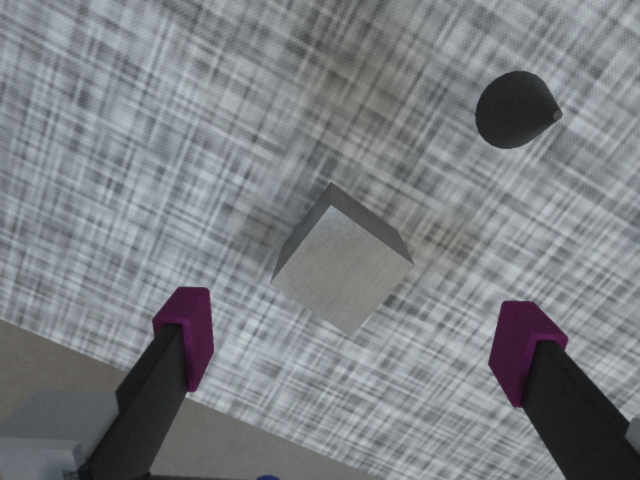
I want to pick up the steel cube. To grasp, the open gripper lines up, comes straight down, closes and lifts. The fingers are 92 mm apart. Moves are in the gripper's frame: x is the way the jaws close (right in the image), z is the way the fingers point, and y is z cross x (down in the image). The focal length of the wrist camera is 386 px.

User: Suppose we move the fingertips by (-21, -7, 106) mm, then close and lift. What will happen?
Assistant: A finger hits the steel cube on the way in.

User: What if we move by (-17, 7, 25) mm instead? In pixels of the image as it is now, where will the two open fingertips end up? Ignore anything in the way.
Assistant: (188, 300) and (420, 310)

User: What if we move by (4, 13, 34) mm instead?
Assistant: (246, 304) and (464, 314)

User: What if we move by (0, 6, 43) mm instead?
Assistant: (241, 279) and (452, 288)

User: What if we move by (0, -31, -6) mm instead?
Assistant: (199, 239) and (522, 252)
